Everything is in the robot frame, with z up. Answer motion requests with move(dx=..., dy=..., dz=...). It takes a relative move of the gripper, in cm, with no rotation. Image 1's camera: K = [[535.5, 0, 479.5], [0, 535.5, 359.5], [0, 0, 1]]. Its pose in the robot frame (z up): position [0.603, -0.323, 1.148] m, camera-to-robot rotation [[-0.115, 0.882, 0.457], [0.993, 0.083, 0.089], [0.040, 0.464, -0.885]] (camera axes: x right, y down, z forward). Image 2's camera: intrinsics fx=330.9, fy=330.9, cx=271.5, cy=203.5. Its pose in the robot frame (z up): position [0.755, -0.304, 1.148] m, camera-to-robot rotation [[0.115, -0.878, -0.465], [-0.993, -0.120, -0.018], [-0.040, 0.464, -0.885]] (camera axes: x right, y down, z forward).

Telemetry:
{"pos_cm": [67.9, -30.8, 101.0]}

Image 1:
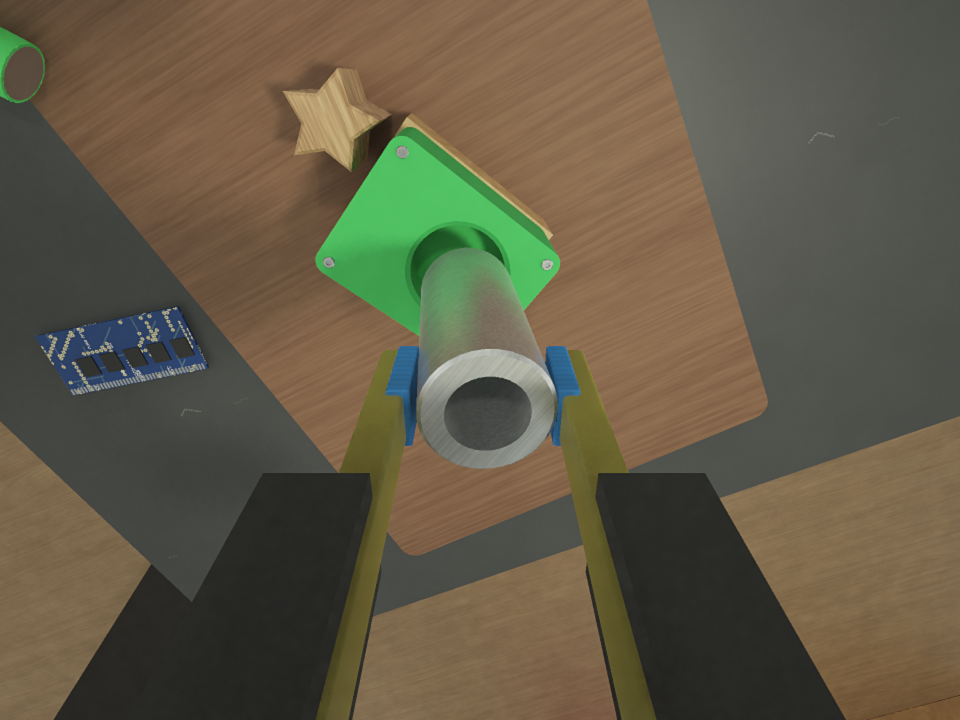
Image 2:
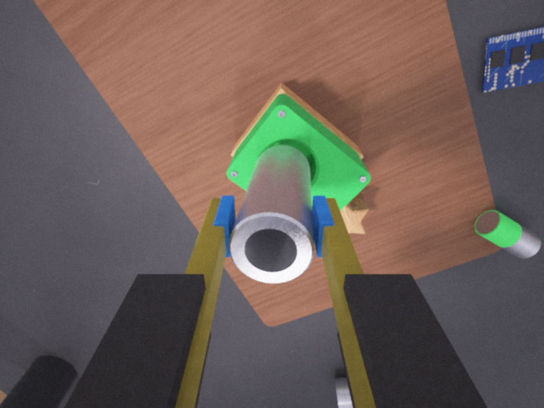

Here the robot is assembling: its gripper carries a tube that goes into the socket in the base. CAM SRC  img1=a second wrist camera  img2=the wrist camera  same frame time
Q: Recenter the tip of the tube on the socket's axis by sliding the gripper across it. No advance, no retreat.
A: move(dx=-0.3, dy=-0.4, dz=0.0)
